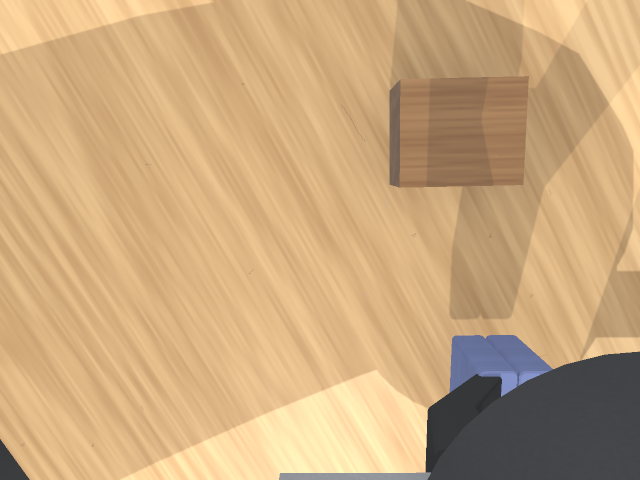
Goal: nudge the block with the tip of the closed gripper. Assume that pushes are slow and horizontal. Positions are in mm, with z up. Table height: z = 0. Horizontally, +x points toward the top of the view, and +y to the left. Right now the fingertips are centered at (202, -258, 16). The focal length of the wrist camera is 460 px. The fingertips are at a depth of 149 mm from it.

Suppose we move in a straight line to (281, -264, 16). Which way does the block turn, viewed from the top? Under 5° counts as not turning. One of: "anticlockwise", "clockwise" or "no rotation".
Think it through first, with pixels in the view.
The push goes from (482, 372) to (519, 122).
In the view, it goes mostly up.
The center of mass is at (452, 135). Projected to the push's height, it's at (457, 134).
The push's line passes right of the center of mass.
Pushing up, right of the center of mass, turns it counterclockwise.
Answer: anticlockwise

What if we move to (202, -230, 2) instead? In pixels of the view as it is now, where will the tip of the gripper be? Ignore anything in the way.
(390, 355)

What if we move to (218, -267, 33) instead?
(539, 348)

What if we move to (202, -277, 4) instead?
(524, 357)
